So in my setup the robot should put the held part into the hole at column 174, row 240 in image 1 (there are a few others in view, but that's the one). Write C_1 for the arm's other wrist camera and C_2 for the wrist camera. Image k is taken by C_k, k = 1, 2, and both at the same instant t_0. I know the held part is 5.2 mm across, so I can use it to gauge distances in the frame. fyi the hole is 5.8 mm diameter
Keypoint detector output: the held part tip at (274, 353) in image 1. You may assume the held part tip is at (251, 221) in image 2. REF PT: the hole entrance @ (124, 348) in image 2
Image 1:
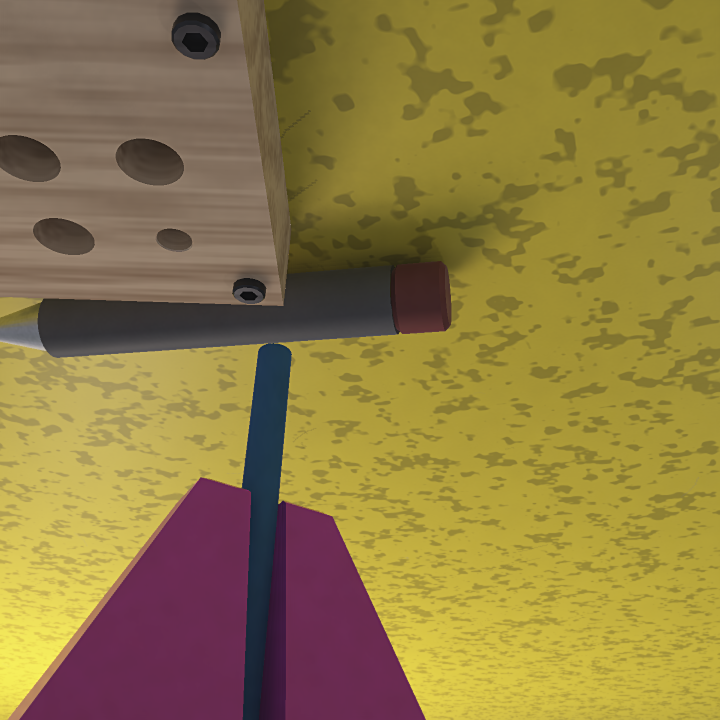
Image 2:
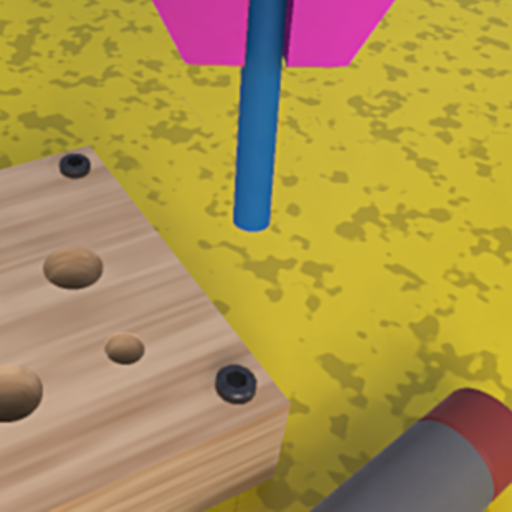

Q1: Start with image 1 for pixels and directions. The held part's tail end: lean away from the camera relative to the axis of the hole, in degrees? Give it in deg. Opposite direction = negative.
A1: -8

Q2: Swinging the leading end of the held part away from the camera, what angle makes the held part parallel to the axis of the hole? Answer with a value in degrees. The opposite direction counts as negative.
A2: -8
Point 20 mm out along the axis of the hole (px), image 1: (154, 345)
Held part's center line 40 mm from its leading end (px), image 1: (248, 604)
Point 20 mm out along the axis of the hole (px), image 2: (129, 248)
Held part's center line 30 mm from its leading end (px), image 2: (264, 20)
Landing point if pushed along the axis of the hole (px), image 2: (236, 317)
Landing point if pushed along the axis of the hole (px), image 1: (285, 251)
